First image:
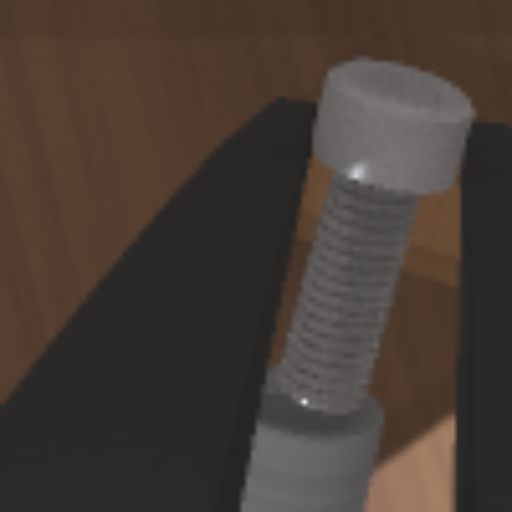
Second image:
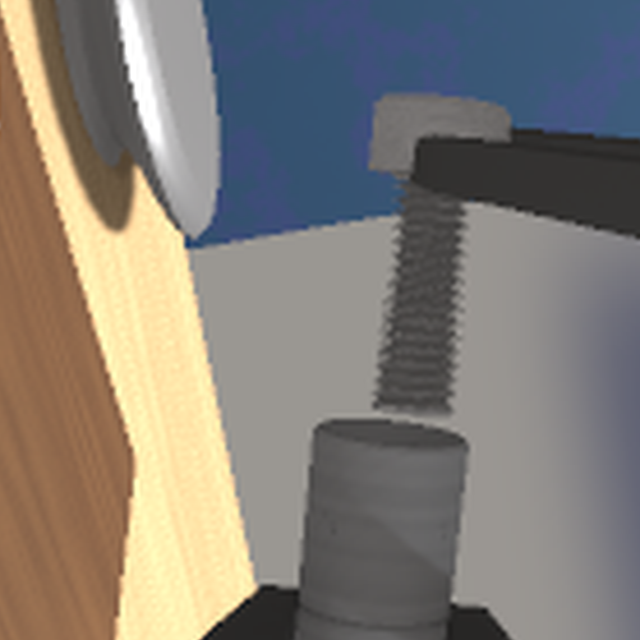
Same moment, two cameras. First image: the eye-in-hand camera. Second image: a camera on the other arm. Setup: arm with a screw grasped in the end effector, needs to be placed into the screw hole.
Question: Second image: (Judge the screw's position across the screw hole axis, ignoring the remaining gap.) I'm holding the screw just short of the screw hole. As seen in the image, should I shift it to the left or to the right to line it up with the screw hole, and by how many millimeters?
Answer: To the left, 1.6 mm
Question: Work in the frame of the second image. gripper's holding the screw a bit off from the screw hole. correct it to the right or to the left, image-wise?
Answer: to the left
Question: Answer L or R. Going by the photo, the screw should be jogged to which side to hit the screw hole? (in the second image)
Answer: L
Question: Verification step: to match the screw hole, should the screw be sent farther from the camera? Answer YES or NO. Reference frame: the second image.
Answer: NO
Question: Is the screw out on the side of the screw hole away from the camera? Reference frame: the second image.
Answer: Yes
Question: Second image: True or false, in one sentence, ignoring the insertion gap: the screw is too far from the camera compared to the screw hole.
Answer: True, it is too far from the camera.
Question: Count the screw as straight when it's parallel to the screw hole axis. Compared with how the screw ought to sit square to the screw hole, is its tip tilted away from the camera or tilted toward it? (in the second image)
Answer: Toward it
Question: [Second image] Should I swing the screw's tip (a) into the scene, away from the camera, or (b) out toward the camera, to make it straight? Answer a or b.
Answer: a
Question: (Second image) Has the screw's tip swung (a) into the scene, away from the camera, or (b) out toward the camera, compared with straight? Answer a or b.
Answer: b
